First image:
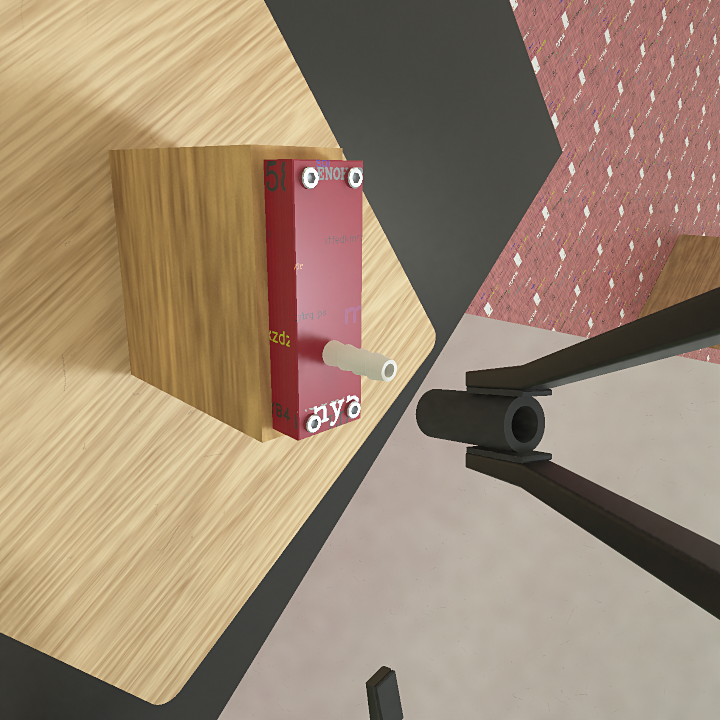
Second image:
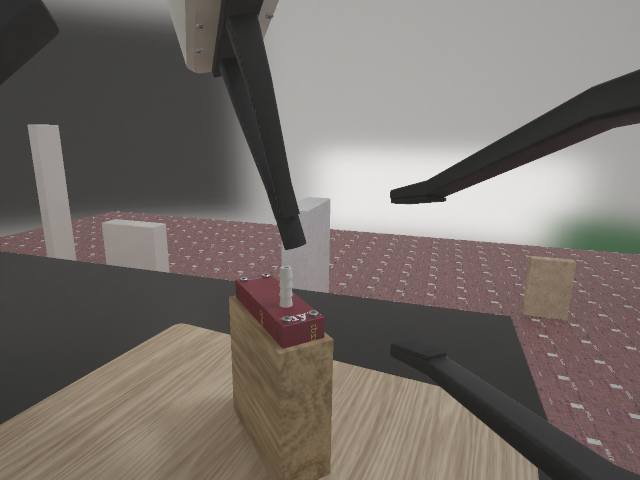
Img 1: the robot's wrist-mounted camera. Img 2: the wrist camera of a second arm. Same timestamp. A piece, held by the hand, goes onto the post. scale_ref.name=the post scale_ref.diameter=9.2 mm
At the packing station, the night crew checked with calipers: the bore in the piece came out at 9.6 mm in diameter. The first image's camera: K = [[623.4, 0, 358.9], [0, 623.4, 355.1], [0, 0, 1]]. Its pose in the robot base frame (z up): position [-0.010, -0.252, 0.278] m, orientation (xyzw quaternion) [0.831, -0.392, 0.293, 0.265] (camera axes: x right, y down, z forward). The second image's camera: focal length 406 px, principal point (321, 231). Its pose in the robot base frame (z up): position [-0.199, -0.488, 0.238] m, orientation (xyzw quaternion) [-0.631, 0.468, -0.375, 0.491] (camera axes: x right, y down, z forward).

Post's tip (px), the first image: (389, 370)
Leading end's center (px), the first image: (434, 413)
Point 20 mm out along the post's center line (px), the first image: (438, 385)
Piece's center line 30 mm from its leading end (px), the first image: (505, 421)
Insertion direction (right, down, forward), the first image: [-0.70, -0.21, 0.69]
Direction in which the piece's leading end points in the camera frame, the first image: [-0.52, 0.00, 0.85]
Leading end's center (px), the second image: (295, 246)
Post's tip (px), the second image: (285, 267)
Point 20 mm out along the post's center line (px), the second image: (285, 239)
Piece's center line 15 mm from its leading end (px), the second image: (289, 224)
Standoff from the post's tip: 17 mm
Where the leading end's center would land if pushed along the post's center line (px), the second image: (295, 271)
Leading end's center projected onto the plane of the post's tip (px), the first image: (394, 398)

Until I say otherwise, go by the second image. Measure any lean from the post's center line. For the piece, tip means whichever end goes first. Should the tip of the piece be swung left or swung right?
It should be swung left.

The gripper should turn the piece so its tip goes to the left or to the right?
So the tip goes to the left.

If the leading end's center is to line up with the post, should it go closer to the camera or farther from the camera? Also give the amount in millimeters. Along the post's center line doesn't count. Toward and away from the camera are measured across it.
Farther, 8 mm

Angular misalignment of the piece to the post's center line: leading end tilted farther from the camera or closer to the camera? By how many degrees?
Closer, 8.4 degrees

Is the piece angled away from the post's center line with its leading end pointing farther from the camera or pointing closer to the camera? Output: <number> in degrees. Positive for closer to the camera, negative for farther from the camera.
8.4
